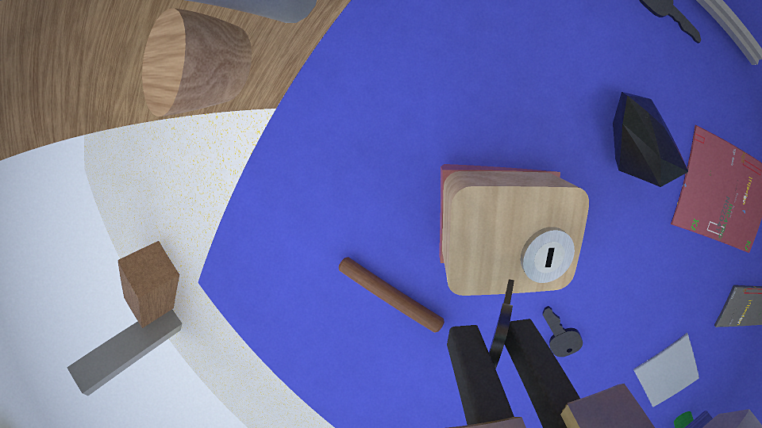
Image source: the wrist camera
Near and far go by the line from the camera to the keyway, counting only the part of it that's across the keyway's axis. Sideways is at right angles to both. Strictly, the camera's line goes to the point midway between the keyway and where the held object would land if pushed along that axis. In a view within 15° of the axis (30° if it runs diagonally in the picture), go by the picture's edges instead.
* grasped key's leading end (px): (510, 284)
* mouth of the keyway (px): (549, 257)
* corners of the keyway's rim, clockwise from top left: (548, 247), (554, 247), (550, 267), (544, 267)
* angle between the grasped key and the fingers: 28.3°
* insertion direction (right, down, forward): [0.11, -0.32, 0.94]
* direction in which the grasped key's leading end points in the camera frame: [0.47, -0.30, 0.83]
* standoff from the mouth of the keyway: 3 mm
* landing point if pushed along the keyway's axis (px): (508, 280)
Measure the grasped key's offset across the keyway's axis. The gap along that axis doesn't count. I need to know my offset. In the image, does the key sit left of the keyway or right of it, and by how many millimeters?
Left of it, 20 mm
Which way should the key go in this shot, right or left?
It should go right.
